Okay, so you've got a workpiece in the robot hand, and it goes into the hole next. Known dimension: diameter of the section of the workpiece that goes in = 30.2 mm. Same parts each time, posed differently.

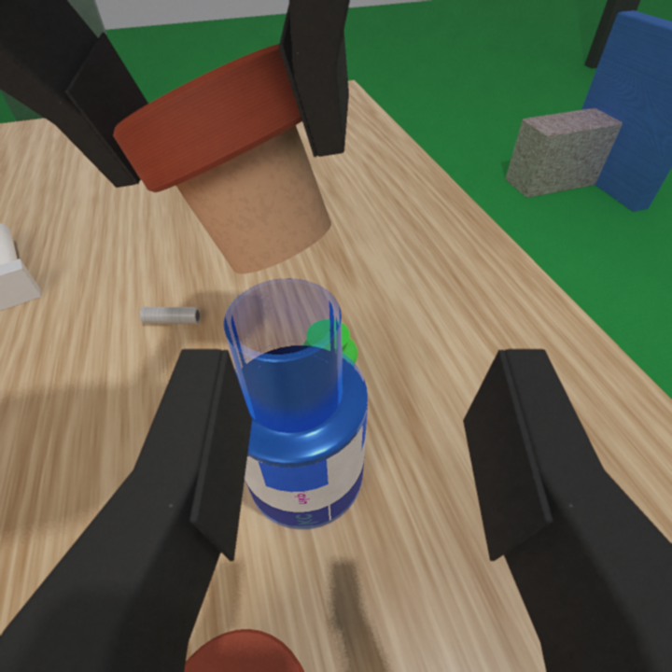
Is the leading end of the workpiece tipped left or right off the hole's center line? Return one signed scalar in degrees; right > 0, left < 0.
19
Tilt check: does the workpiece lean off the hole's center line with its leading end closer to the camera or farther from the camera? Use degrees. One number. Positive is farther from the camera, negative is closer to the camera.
-20

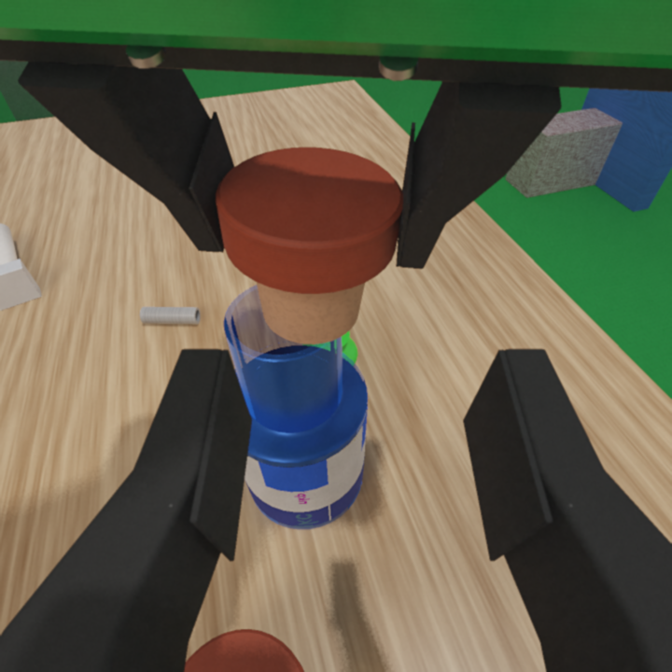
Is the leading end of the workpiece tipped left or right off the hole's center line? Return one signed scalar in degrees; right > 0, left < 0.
-3
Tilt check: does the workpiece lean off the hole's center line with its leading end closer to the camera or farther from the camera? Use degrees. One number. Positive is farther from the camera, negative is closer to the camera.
1

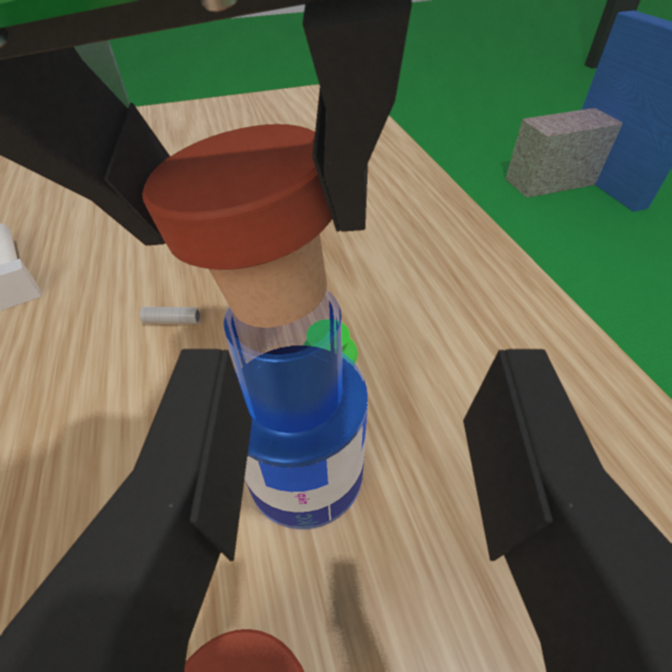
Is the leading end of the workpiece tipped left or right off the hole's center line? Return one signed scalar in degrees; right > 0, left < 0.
8
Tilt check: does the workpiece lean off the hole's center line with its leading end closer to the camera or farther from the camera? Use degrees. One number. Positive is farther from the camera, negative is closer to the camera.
-3

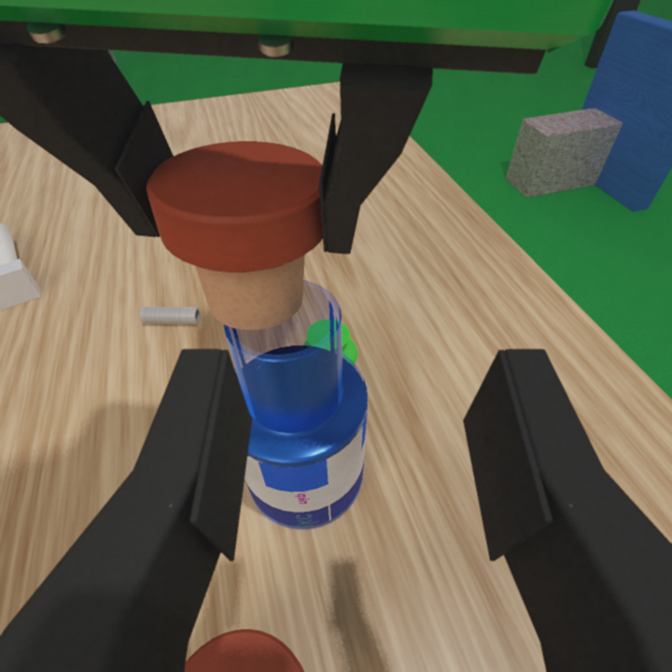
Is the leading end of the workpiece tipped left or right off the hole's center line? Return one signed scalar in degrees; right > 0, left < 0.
-3
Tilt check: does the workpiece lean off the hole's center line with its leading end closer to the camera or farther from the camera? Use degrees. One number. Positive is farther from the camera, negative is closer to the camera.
-2

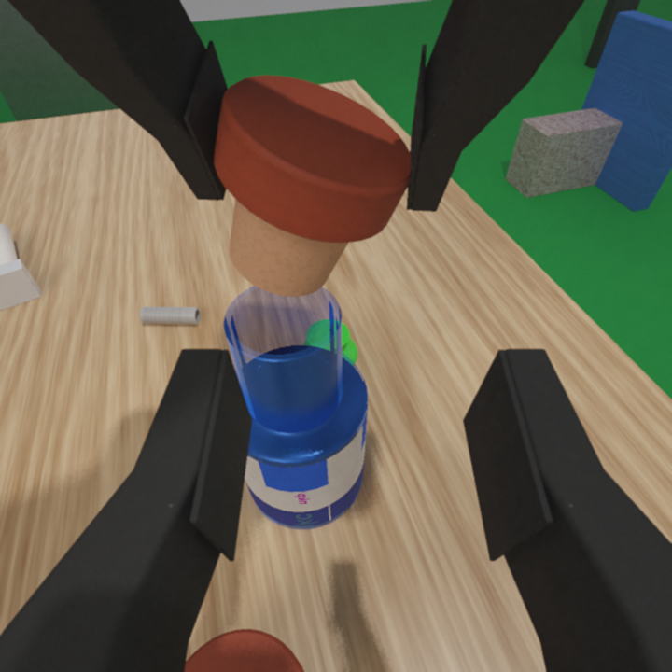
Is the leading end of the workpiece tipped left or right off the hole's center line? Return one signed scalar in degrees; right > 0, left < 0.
-20
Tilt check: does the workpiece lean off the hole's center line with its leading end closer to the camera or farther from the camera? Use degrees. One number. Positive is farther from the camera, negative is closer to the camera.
7

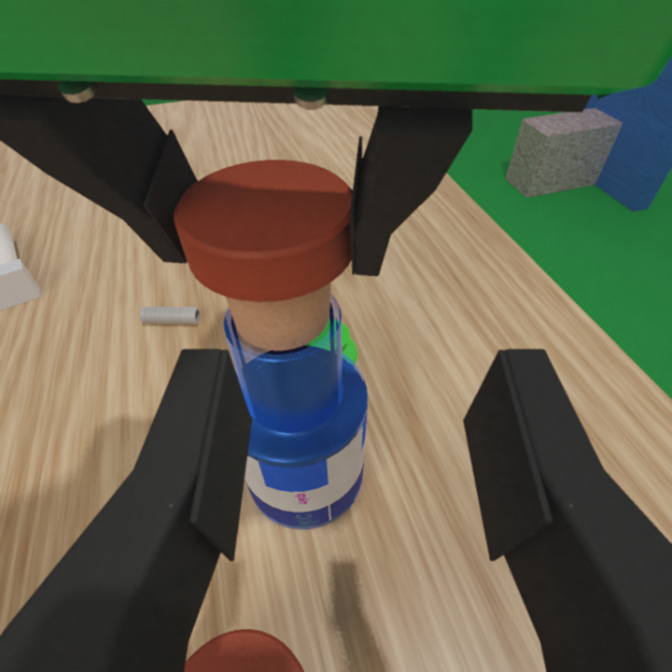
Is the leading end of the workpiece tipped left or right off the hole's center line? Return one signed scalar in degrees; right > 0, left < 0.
0
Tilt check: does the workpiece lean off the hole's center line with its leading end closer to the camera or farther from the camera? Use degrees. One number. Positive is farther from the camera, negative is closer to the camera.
0

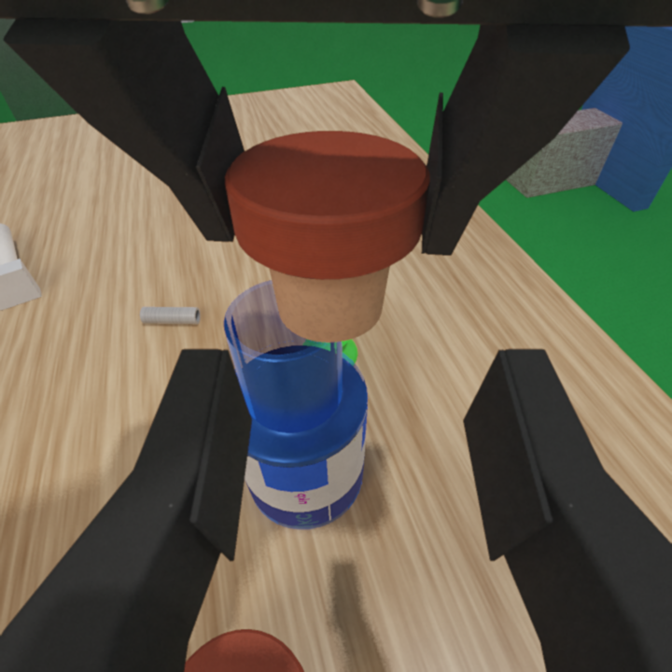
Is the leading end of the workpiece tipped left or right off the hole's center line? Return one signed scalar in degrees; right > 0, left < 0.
-1
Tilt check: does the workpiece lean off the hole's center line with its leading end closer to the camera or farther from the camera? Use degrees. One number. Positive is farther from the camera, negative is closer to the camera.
-3

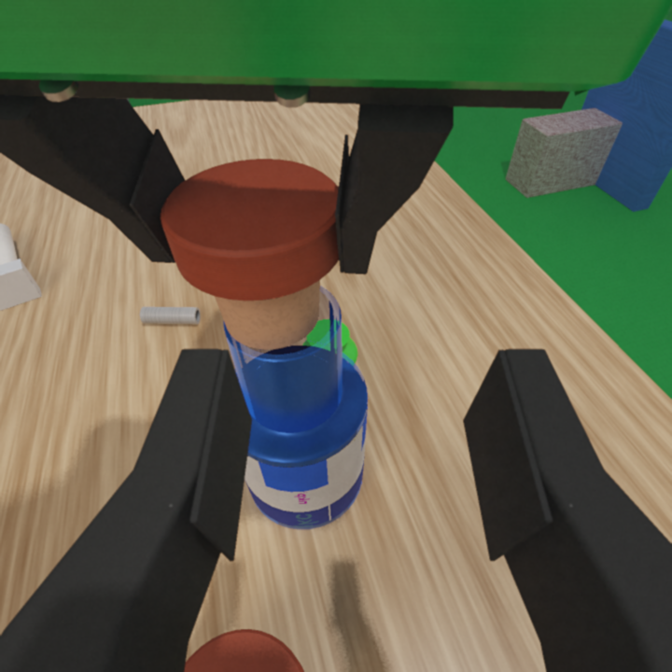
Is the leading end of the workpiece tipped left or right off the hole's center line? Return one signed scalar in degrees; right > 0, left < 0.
0
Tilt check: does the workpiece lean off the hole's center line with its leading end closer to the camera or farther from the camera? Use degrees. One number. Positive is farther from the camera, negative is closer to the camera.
0
